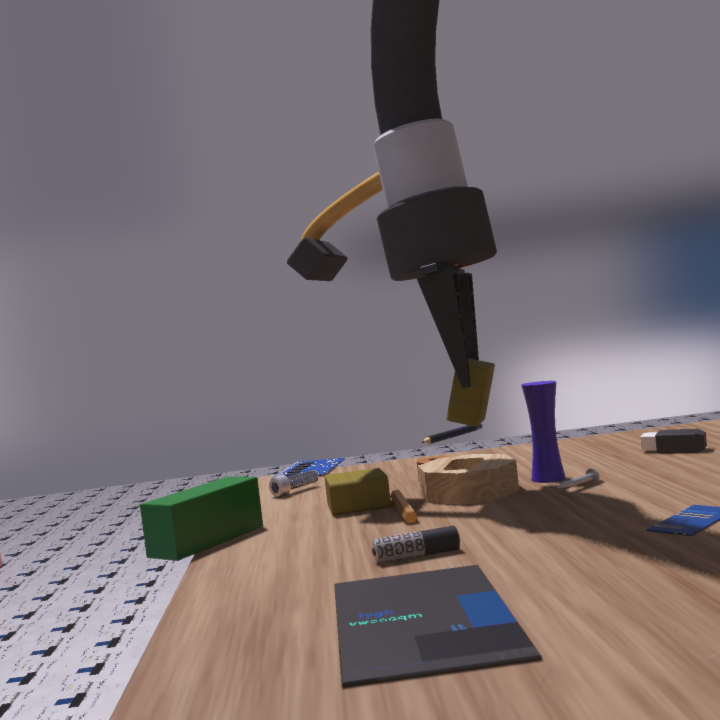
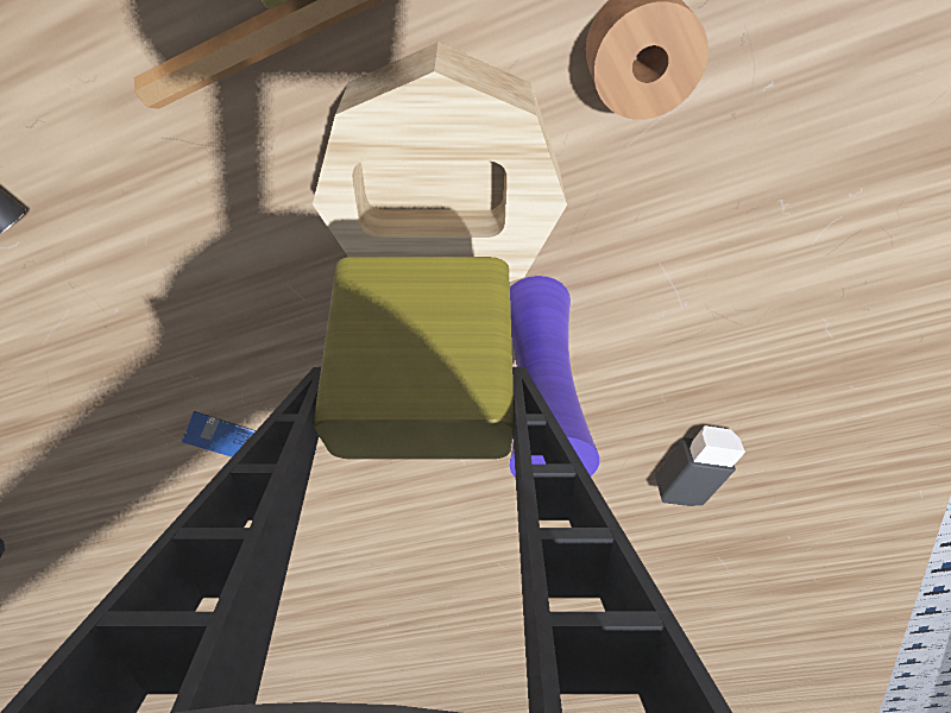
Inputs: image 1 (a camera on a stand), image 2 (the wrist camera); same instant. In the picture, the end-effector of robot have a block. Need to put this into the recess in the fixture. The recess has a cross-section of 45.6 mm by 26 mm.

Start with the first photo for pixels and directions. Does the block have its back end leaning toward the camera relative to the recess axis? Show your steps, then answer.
If it were straight, the block would be seen about 83° from end-on
It's seen about 80° from end-on
Its back end leans 83 - 80 = 3° toward the camera, so its leading end points away from the camera
=> Yes

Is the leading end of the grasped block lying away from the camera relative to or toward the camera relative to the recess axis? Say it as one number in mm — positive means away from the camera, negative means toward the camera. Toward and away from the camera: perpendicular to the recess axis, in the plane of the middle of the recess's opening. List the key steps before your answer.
The first photo: leading end at (465, 419), recess at (464, 463)
The second photo: leading end at (424, 284), recess at (430, 201)
Let g be the gap along the axis, d the offset away from the first photo's camera, and s the offset to the right in the first photo
s ≈ 5.1 mm
In the first photo it looks 33.6 mm out along the axis: 0.98 g + 0.18 d = 33.6
In the second photo it looks 0.6 mm across the axis (right is positive): 0.95 d + 0.32 s = 0.6
Solving: g = 34.5 mm, d = -1.1 mm
=> -1.1

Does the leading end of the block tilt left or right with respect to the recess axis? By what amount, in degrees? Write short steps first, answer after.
Leading end at (465, 419)
30 mm back along its center line: (472, 381)
If it were straight, that would be at (461, 380)
The difference has a component of 10.9 px right
At about 1.31 px/mm, that's 10.9 / 1.31 = 8.3 mm
Its back end leans asin(8.3 / 30) = 16° that way, so its leading end points left
=> Left, 16°

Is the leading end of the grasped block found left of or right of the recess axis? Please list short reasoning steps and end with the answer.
Leading end at (465, 419), recess at (464, 463)
Gap along the axis ≈ 34.3 mm
Pushed straight in, it lands at (470, 463)
Its miss has a component of 6.6 px right
Scale that way ≈ 1.3 px/mm
Offset = 6.6 / 1.3 = 5.1 mm
=> Right

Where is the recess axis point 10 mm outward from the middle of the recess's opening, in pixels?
(462, 451)

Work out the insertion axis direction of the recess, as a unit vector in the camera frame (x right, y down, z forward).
[0.11, 0.99, 0.06]

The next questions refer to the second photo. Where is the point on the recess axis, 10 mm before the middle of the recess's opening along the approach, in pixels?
(429, 218)

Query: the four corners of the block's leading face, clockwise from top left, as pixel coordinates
(334, 256), (508, 256), (504, 309), (351, 309)

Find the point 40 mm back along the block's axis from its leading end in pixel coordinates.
(417, 423)

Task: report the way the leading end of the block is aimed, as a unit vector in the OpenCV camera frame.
[0.00, -0.88, 0.48]

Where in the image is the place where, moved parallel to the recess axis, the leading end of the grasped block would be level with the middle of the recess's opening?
(431, 216)

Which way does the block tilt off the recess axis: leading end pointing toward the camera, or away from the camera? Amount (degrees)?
Toward, 16°

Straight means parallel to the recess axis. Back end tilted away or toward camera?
away
